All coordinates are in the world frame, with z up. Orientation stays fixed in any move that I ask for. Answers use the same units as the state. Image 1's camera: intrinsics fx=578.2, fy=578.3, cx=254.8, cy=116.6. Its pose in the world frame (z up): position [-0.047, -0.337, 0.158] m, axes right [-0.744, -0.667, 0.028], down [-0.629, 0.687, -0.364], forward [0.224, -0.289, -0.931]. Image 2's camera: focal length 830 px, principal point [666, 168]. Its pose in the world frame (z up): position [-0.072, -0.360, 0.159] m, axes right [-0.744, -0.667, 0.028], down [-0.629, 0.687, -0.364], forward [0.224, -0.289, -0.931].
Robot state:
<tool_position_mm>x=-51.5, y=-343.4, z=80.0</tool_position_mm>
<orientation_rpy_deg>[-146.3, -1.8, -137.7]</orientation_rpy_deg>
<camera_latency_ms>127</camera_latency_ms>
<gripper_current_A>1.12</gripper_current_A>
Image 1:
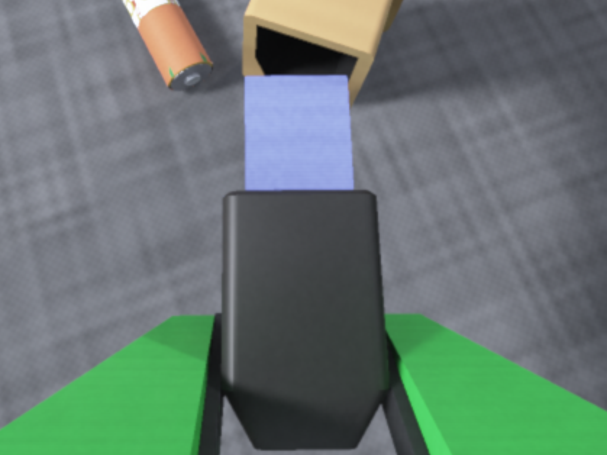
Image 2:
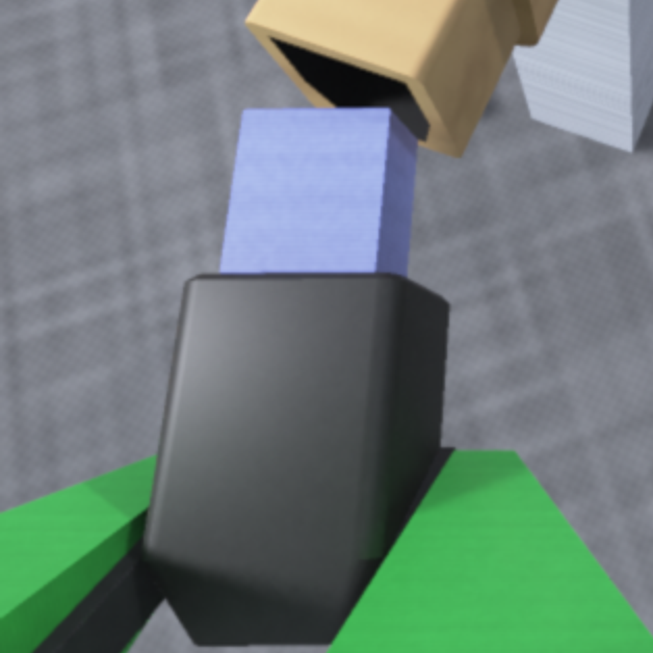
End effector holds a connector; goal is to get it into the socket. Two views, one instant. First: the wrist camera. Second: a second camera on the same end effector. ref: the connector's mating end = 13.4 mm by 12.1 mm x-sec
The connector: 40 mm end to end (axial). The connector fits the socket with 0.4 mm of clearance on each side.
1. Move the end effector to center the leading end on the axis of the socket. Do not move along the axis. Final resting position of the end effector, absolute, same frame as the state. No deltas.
x=-51.4, y=-343.4, z=80.7
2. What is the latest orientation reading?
[-146.3, -1.8, -137.7]
